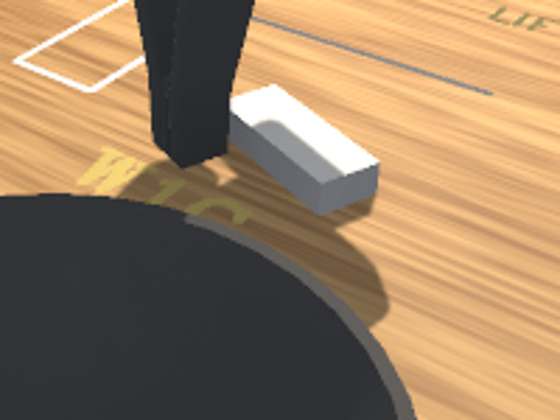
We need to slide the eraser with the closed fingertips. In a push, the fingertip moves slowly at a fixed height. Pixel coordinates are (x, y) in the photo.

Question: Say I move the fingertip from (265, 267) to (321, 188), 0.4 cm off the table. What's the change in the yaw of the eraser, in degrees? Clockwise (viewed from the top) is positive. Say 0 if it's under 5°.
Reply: -24
